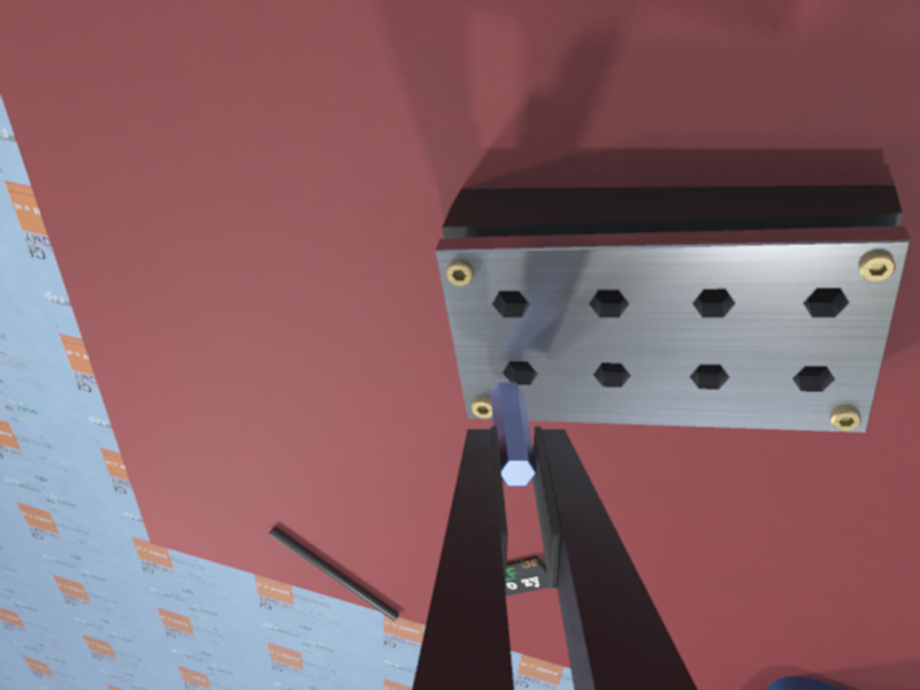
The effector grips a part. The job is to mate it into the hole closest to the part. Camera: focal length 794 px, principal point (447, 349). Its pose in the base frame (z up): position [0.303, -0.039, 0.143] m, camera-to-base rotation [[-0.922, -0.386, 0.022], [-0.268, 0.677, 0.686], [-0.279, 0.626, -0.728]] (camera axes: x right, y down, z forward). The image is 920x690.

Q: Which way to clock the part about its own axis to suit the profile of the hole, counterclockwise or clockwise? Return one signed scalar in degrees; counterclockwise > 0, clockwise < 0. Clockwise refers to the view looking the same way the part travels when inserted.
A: 8

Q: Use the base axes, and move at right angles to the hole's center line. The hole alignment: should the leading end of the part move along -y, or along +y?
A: -y

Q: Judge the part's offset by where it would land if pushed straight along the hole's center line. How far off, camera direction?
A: 2.0 mm too far from the camera.

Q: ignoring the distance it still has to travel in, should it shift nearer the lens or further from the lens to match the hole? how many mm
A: nearer the lens, 2.0 mm

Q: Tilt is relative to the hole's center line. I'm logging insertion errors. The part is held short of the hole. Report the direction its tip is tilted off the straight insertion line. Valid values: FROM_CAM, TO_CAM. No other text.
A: FROM_CAM

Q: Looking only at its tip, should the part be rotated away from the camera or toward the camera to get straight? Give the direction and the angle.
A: Toward the camera, 15°

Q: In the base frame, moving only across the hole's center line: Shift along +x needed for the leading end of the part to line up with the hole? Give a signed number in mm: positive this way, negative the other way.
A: -1.6

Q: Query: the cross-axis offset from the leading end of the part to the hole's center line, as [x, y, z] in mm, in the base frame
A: [-1.6, -2.4, -0.2]

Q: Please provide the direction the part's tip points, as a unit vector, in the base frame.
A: [0.19, 0.31, -0.93]

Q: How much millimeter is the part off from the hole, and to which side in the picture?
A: 2.0 mm to the left

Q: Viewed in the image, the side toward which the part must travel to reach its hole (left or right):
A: Right

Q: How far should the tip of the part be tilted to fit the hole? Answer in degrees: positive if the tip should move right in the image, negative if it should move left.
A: +10°

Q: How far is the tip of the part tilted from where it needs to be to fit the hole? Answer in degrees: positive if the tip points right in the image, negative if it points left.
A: -10°
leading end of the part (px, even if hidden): (507, 394)
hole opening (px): (520, 373)
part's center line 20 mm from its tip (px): (512, 437)
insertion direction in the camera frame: [0.21, -0.63, 0.75]
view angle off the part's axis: 30°
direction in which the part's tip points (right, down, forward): [0.00, -0.45, 0.89]
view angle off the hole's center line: 42°
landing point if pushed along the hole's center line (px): (511, 377)
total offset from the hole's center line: 2.9 mm
